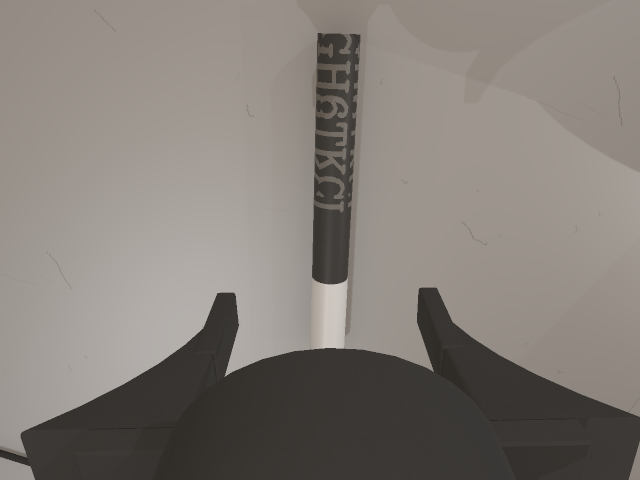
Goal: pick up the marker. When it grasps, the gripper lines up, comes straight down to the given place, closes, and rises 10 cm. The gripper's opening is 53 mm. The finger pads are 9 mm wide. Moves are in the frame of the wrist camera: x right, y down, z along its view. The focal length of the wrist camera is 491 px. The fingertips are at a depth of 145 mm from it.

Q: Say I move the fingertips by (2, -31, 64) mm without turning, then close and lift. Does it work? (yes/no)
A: yes

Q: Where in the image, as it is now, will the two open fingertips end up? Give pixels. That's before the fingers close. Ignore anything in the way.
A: (267, 214) and (391, 211)

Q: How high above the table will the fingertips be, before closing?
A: 8 mm

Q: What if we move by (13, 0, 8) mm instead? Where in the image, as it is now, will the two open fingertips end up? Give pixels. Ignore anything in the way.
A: (282, 305) and (452, 301)

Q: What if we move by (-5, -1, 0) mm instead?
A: (220, 307) and (400, 302)

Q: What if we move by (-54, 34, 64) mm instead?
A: (136, 368) and (261, 365)

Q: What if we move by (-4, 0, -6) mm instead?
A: (217, 312) and (405, 308)

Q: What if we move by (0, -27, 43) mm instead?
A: (256, 224) and (395, 220)

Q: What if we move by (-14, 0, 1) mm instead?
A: (191, 309) and (369, 304)

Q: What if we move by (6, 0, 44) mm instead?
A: (273, 293) and (410, 289)

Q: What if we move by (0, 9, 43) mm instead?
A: (256, 316) and (394, 313)
